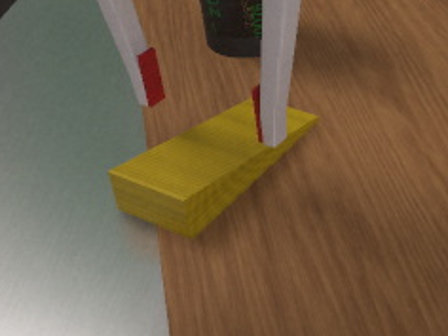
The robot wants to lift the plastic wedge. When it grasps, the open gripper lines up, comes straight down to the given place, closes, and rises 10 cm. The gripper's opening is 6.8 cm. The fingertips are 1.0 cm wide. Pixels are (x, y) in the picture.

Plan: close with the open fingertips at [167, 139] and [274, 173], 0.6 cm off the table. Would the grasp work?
Yes.
